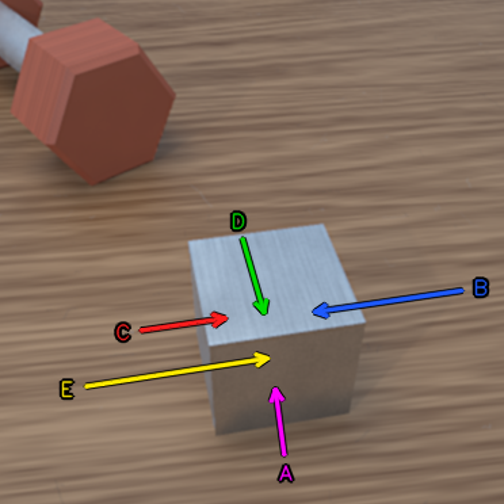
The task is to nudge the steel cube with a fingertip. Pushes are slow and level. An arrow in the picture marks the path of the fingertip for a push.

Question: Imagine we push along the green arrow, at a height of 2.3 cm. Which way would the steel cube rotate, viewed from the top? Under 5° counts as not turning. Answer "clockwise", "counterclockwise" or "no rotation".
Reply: no rotation
